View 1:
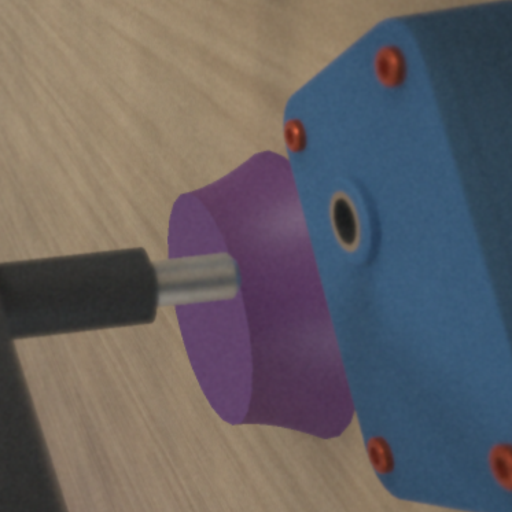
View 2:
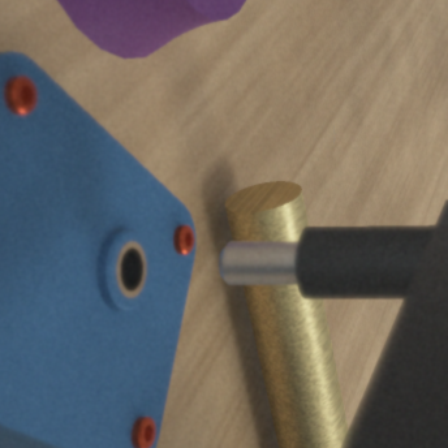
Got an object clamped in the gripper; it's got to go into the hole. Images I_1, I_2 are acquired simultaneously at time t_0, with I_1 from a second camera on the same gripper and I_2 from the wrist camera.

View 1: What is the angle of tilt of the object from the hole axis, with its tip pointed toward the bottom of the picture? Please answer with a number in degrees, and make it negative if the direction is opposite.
3
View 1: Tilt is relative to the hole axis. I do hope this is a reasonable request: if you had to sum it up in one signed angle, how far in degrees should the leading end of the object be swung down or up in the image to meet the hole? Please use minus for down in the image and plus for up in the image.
+3°
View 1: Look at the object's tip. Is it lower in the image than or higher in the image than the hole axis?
lower
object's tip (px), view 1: x=235, y=274
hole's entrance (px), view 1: x=344, y=221
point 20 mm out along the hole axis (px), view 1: x=189, y=248
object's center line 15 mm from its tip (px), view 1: x=113, y=288
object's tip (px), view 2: x=224, y=263
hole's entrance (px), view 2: x=131, y=269
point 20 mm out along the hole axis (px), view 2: x=270, y=264
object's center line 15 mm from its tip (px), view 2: x=337, y=262
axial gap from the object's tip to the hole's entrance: 15.6 mm
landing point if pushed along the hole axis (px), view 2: x=113, y=267
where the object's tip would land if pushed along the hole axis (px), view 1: x=358, y=252
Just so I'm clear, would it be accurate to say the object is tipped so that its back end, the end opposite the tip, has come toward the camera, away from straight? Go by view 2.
No
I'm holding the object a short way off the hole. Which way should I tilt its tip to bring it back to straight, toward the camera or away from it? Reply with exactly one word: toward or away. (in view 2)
away
